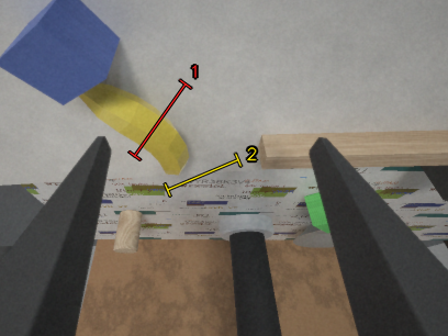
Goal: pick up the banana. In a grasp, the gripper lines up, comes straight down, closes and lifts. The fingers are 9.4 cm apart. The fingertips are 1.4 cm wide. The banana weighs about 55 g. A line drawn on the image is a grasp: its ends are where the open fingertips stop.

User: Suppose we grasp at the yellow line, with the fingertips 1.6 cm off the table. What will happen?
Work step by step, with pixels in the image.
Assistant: Open fingertips: (167, 189) and (238, 159)
Way in: clear.
Between the pads: nothing. They close 1.4 cm to the side of it.
Answer: The fingers miss it, and close on air.
